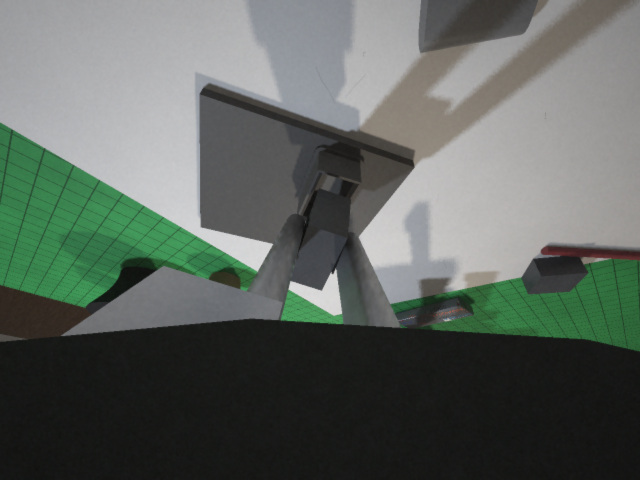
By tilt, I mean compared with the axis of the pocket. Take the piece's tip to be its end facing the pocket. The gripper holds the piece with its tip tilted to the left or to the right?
The tip is tilted to the right.
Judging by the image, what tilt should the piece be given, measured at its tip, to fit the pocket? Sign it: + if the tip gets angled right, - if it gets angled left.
-5°
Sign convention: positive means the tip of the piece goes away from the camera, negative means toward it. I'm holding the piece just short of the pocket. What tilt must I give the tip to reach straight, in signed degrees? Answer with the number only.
-16
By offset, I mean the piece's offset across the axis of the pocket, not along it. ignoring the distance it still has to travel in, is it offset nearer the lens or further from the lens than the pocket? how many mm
nearer the lens, 1.6 mm
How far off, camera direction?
1.6 mm too close to the camera.
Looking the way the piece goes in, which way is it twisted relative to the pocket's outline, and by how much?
Counterclockwise, 3°
